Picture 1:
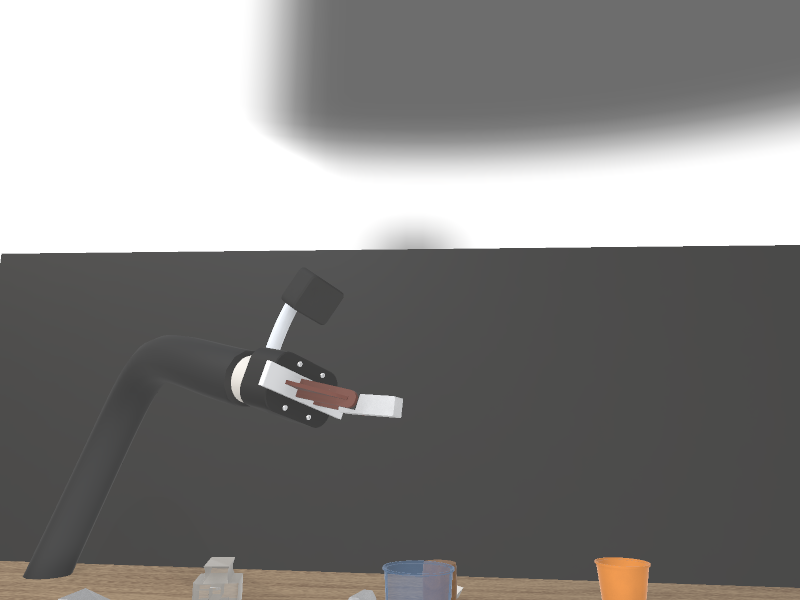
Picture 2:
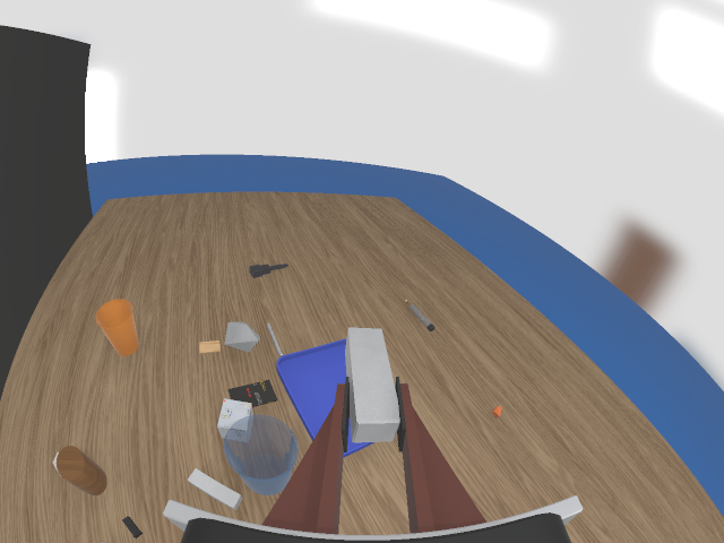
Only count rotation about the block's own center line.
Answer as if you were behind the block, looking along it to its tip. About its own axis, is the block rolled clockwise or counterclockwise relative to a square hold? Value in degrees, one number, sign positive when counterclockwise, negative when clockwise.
-8
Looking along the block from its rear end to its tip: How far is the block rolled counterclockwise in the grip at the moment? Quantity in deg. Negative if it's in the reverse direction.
-8
